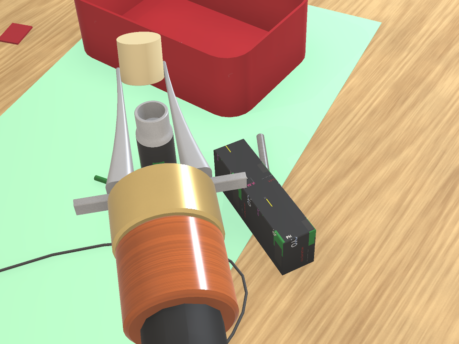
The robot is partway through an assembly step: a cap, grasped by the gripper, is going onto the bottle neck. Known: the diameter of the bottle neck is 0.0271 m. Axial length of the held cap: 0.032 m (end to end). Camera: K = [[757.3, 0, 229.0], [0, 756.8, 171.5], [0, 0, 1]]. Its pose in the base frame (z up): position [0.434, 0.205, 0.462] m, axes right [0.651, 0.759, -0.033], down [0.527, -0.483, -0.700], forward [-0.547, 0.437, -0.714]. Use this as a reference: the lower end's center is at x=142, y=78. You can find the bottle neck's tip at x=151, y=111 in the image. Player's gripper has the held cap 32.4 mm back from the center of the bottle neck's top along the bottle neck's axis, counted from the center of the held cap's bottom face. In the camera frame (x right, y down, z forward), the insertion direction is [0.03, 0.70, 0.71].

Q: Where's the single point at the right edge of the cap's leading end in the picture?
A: x=164, y=76

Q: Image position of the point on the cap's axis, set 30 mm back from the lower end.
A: x=138, y=40

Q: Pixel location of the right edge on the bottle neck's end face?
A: x=167, y=109

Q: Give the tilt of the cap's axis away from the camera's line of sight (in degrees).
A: 71.0°

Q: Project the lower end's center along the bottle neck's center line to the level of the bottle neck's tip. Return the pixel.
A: x=147, y=110

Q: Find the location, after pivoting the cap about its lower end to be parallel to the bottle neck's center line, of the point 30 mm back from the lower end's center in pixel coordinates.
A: x=137, y=46

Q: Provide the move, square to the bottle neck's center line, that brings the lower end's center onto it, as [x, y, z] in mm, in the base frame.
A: [2.8, 1.7, 0.0]

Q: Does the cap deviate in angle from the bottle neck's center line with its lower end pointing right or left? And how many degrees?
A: left, 2.4°

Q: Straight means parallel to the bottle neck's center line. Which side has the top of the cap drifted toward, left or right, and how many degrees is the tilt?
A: Right, 2.4°

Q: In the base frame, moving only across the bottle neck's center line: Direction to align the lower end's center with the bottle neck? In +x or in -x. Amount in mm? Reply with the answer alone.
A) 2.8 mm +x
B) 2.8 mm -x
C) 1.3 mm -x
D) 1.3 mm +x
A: A

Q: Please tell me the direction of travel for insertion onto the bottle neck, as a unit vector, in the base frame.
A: [0.00, 0.00, -1.00]

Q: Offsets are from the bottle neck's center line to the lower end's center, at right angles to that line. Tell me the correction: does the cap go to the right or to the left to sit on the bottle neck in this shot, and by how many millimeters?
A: To the right, 3.0 millimeters

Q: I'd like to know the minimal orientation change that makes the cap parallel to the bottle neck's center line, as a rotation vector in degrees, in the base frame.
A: [12, 15, 0]

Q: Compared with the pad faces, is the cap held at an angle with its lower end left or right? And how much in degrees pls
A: left, 3.3°

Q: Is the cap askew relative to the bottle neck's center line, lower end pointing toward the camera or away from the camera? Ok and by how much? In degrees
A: toward, 19.0°

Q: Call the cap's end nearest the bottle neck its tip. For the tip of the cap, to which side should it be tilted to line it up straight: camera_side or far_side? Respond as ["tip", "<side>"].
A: ["tip", "far_side"]
